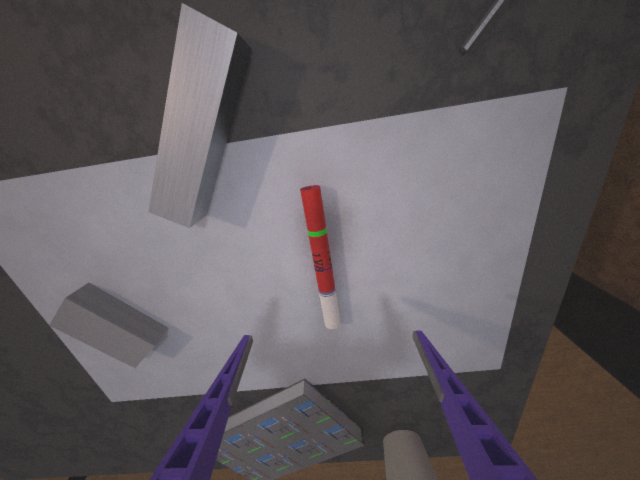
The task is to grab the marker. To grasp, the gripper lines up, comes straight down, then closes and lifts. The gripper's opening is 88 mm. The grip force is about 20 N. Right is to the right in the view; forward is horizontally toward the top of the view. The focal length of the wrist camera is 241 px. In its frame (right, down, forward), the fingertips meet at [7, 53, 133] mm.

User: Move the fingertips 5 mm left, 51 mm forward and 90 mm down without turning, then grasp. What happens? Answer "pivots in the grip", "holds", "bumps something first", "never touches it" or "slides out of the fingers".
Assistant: holds
